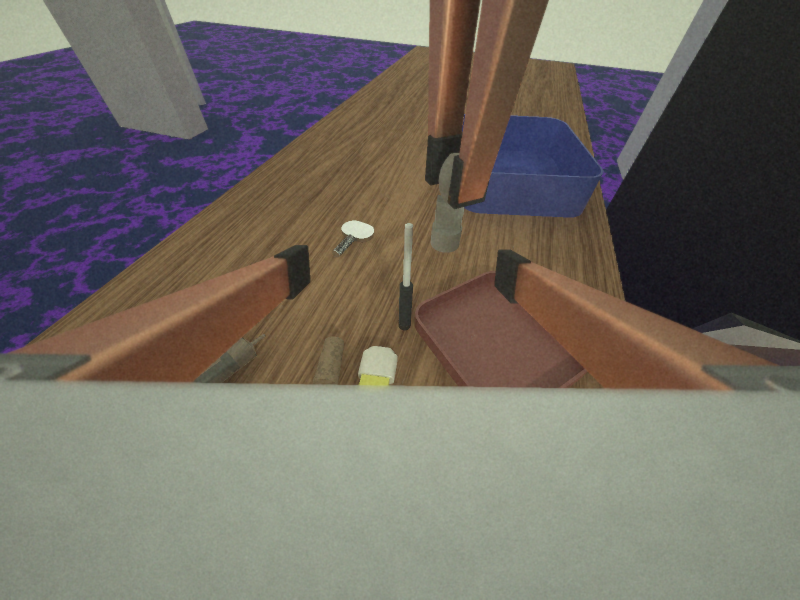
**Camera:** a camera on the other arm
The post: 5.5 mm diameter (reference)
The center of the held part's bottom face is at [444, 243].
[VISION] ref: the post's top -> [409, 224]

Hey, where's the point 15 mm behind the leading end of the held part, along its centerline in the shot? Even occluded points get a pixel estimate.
[447, 223]
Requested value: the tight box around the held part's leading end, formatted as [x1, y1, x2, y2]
[430, 234, 459, 252]
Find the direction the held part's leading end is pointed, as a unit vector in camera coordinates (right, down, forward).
[-0.03, 0.69, 0.73]
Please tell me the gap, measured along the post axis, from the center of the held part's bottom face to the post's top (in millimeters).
2.0
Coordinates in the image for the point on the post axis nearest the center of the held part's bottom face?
[409, 222]
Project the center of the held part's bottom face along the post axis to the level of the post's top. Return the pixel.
[444, 246]
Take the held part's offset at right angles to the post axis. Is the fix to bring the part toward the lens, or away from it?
Away from the lens, 18.3 mm.
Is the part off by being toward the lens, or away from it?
Toward the lens, 18.3 mm.
